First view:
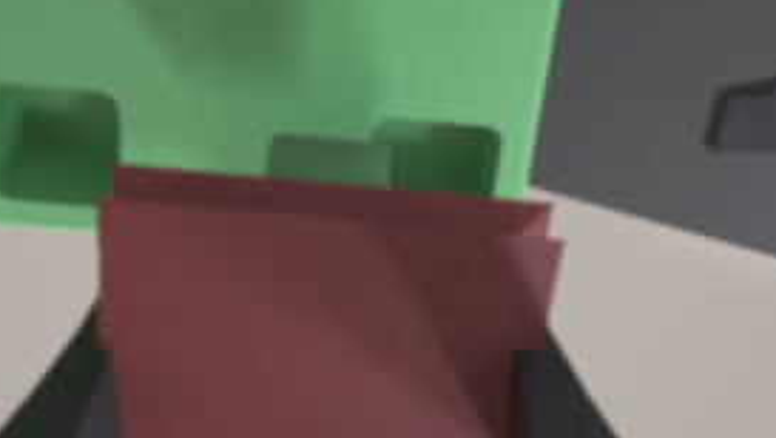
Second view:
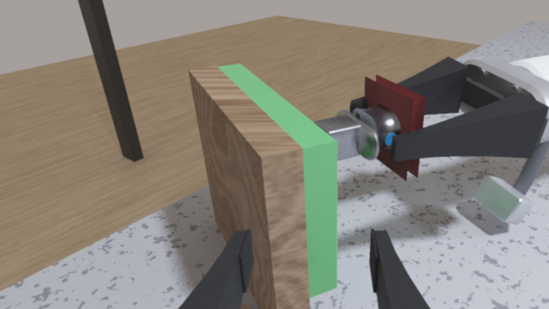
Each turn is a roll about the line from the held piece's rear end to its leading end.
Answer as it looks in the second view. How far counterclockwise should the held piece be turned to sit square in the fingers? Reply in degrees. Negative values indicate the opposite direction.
-6
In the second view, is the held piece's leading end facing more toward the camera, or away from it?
Toward
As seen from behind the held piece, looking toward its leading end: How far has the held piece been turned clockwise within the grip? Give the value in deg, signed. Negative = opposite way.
6
